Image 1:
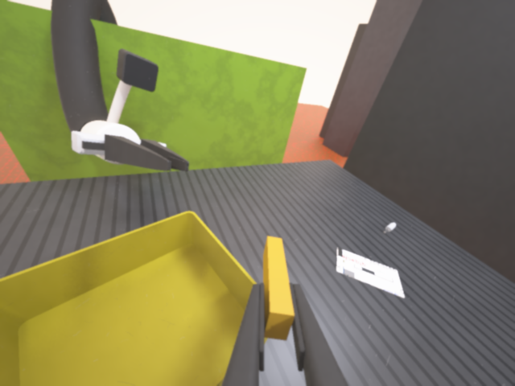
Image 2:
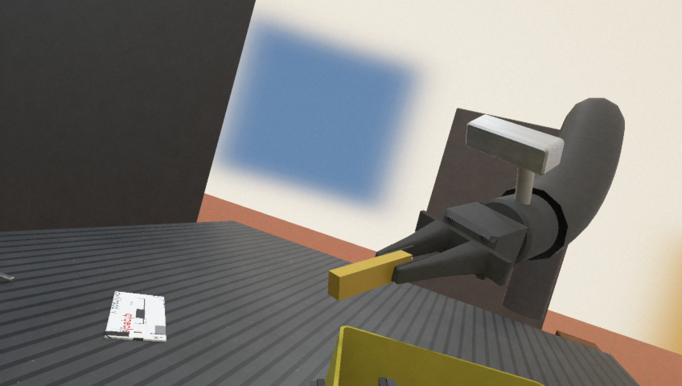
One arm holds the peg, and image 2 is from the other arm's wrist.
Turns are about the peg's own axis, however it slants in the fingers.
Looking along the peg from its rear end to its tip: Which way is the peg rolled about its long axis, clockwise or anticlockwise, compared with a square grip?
clockwise
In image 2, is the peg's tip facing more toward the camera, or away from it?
toward
